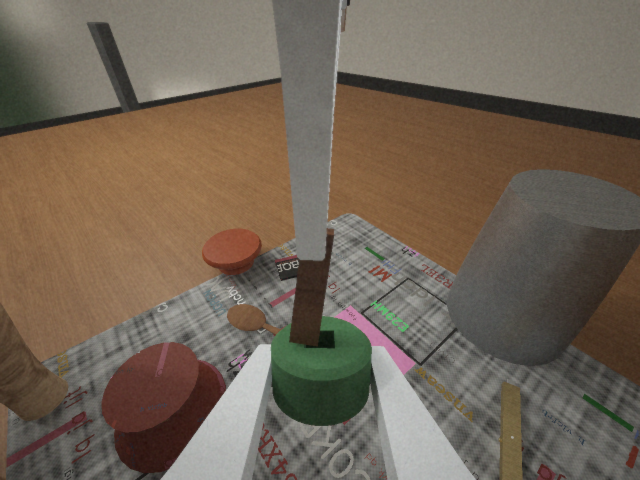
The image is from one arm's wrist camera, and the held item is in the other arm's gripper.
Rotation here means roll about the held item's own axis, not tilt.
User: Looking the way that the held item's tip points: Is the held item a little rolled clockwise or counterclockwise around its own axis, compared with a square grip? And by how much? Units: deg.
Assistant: 0.1° clockwise
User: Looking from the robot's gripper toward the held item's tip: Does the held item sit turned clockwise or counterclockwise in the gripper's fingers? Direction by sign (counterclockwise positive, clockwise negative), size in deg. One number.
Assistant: -0.1
